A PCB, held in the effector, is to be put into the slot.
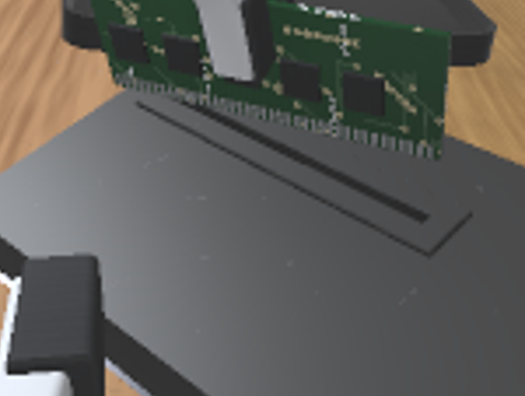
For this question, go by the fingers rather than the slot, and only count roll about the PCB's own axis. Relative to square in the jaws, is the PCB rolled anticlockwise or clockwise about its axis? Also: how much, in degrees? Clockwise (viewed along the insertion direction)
0.0 degrees

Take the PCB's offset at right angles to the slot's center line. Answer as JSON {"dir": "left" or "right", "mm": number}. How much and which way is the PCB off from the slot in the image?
{"dir": "left", "mm": 2.7}

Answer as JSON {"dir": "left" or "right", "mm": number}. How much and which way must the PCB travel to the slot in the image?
{"dir": "right", "mm": 2.7}

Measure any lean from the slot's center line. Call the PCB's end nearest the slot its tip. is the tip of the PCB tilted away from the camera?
yes

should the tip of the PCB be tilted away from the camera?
no

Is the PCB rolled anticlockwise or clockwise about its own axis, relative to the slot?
anticlockwise

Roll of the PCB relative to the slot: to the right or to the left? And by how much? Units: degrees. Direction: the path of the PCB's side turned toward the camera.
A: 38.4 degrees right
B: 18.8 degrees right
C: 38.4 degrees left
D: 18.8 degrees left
B

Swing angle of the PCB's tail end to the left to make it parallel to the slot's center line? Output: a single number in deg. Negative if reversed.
+2.3

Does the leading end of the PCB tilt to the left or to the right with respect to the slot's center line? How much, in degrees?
left, 2.3 degrees

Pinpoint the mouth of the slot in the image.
[283, 149]

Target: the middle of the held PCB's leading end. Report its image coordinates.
[266, 118]

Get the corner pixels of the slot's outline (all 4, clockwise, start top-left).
[168, 97], [176, 92], [427, 214], [419, 221]

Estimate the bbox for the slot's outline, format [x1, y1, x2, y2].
[168, 92, 427, 221]

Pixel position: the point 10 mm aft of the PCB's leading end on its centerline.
[262, 84]

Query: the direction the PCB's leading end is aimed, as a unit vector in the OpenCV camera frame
[0.12, 0.65, 0.75]

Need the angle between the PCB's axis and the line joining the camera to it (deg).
47.5 degrees

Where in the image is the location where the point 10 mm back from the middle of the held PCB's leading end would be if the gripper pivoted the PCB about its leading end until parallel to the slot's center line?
[260, 82]

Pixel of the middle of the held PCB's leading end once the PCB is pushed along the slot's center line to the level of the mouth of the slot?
[272, 153]

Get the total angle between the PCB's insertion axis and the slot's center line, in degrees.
6.0 degrees
